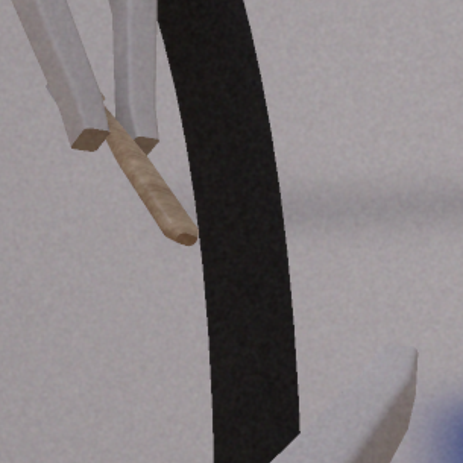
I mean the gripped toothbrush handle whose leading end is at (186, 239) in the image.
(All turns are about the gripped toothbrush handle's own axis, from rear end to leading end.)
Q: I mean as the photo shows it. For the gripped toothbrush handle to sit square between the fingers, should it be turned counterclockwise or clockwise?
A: counterclockwise
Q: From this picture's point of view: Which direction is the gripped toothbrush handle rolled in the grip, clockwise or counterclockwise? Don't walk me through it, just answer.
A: clockwise
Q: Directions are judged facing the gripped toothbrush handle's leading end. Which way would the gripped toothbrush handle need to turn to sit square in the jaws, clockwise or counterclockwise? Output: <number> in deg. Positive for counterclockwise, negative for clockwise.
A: 16
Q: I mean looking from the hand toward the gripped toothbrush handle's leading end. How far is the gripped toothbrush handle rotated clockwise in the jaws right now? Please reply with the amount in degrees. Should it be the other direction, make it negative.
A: -16
